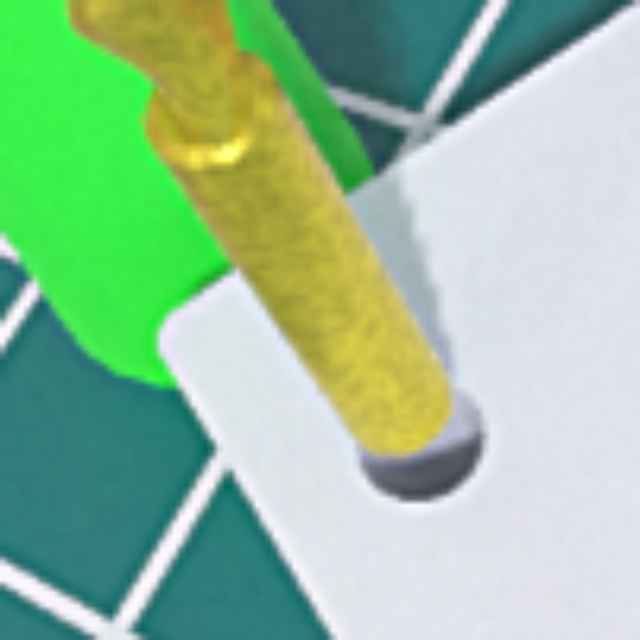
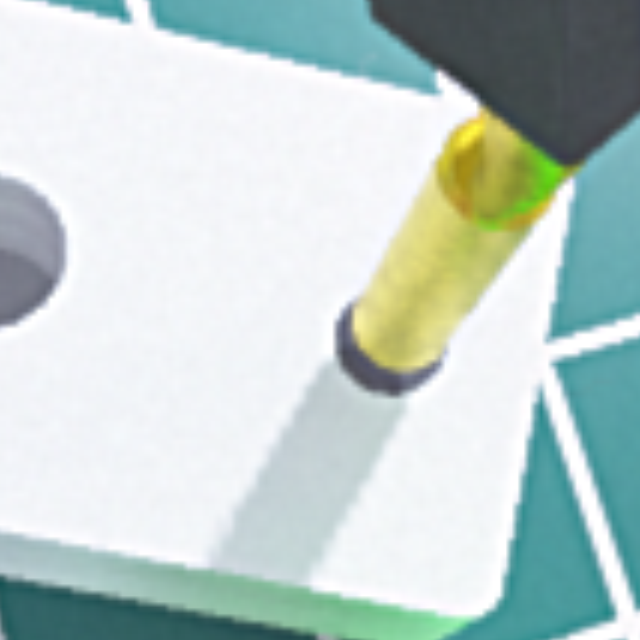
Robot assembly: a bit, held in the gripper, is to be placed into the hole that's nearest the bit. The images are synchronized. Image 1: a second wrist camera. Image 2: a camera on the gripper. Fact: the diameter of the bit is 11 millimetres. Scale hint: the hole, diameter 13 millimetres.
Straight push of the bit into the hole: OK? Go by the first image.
Yes. It's lined up and straight, so push it straight in.
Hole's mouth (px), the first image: (420, 439)
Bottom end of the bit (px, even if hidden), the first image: (399, 406)
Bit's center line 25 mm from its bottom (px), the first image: (319, 279)
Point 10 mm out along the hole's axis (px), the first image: (391, 393)
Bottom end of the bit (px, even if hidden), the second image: (401, 323)
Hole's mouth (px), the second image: (391, 339)
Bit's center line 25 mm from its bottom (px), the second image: (442, 260)
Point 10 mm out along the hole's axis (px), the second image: (405, 317)
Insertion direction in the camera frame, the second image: [-0.28, 0.35, 0.90]
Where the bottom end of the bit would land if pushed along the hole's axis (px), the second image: (391, 339)
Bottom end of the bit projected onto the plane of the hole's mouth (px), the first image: (420, 439)
